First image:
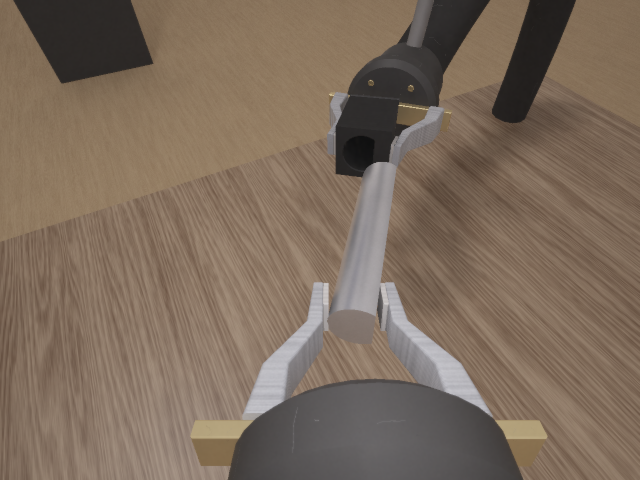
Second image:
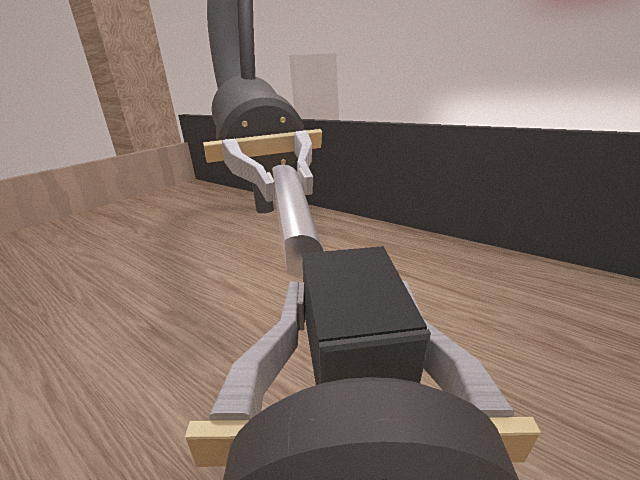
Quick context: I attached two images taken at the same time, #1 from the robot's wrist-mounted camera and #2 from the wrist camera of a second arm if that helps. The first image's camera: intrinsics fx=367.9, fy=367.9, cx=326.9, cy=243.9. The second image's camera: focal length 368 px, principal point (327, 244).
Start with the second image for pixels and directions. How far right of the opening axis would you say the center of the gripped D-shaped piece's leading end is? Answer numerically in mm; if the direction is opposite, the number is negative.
-18.4
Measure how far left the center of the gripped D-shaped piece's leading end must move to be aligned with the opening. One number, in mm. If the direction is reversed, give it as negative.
-18.4
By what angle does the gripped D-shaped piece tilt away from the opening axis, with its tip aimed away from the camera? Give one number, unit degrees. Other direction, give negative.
-1
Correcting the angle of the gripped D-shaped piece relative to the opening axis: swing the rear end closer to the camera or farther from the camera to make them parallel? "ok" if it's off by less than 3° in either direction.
ok
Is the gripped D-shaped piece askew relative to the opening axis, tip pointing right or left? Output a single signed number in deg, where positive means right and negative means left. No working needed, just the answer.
1
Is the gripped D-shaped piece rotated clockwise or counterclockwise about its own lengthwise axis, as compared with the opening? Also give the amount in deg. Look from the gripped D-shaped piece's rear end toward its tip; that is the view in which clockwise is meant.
0°
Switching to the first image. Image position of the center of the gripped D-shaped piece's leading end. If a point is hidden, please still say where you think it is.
(382, 179)
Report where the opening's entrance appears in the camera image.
(361, 154)
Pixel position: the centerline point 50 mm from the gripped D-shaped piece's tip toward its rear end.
(373, 230)
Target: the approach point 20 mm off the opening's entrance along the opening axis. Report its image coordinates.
(357, 169)
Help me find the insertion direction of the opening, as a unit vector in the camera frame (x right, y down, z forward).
[0.23, -0.68, 0.70]
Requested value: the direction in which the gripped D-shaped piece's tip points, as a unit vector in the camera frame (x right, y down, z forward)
[0.21, -0.69, 0.69]
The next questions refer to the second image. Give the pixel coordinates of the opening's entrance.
(342, 282)
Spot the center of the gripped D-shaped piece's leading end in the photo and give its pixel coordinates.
(299, 256)
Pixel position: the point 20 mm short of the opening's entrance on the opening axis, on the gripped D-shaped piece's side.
(335, 259)
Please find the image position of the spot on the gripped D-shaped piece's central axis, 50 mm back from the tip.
(290, 216)
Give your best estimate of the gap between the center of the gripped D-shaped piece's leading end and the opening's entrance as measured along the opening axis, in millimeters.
27.6 mm
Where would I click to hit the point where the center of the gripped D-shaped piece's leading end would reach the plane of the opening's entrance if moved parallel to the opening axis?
(305, 287)
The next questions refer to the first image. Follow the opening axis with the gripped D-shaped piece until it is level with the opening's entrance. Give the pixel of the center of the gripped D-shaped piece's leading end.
(387, 158)
